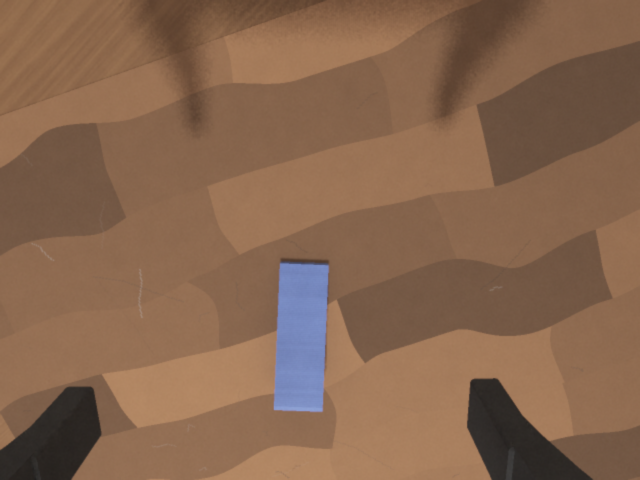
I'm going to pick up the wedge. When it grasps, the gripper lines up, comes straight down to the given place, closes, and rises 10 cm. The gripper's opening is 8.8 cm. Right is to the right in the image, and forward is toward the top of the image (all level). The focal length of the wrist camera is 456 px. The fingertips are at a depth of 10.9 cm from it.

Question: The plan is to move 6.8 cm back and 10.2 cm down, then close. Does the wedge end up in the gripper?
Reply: Yes.

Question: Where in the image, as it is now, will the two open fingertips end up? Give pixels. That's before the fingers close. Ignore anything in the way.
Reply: (212, 399) and (390, 396)

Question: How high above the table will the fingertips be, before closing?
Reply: 0.8 cm

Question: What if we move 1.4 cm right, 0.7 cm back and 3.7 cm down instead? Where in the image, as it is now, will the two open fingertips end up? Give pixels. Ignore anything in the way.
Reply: (198, 357) and (473, 352)

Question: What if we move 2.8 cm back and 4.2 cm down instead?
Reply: (165, 403) and (422, 398)
